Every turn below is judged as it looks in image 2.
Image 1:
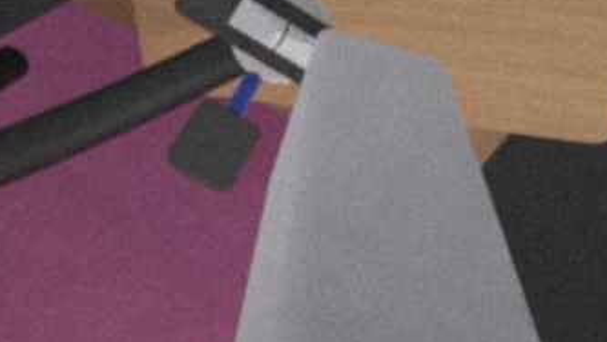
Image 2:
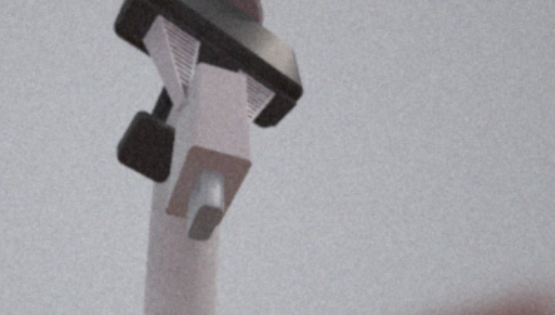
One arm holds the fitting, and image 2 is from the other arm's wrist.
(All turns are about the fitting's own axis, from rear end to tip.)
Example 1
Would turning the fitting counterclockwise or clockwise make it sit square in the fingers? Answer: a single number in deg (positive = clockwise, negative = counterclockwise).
18
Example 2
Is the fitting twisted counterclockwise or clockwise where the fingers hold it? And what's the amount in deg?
Counterclockwise, 18°
